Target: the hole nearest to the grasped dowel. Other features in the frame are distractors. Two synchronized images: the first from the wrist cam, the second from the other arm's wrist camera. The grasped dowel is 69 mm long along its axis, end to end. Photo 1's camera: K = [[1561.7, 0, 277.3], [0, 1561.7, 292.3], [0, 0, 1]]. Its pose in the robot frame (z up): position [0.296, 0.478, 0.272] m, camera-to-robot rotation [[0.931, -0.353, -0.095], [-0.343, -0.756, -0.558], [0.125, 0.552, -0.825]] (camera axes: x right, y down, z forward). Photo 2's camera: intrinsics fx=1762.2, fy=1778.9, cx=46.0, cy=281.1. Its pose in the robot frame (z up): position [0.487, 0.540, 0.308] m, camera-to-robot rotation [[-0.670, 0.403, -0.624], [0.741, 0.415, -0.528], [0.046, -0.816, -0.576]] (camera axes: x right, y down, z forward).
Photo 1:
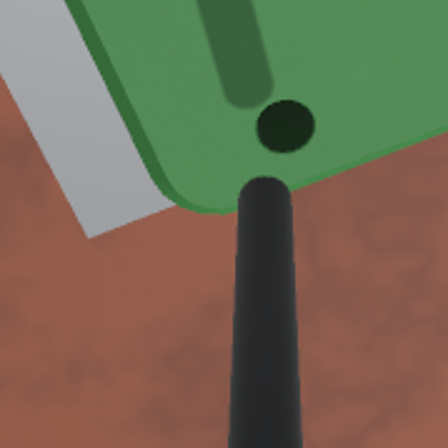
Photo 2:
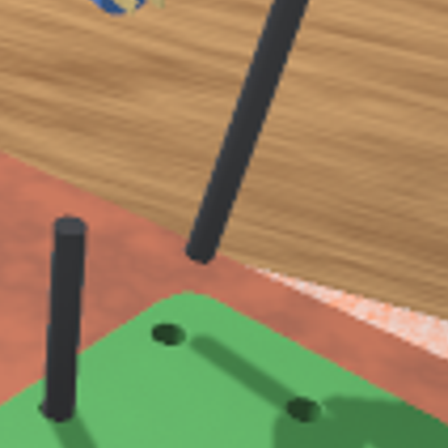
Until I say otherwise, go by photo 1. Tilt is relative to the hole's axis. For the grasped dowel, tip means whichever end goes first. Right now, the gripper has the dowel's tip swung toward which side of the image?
Right
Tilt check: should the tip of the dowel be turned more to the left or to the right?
left
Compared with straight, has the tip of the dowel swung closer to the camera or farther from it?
farther
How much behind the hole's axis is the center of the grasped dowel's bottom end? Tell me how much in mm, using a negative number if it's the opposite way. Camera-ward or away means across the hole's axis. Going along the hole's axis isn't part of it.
-1.4
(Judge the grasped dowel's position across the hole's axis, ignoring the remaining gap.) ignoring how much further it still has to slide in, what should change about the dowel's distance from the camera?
make it farther
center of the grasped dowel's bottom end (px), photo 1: (265, 201)
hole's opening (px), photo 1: (285, 127)
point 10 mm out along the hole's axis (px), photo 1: (298, 173)
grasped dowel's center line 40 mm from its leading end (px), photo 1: (265, 400)
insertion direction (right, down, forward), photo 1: [-0.13, -0.55, 0.82]
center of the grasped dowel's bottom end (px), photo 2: (199, 253)
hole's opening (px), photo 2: (169, 333)
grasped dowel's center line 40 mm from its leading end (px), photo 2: (271, 54)
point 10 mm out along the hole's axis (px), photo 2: (174, 286)
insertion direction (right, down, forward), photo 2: [-0.05, 0.82, 0.58]
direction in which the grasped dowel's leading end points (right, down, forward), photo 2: [-0.22, 0.74, 0.63]
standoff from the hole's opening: 15.8 mm
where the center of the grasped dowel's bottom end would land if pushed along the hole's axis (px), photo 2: (190, 329)
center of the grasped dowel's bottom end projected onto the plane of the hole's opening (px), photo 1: (247, 125)
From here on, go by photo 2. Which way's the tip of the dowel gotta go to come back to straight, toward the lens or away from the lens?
Toward
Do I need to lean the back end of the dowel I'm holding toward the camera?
No.
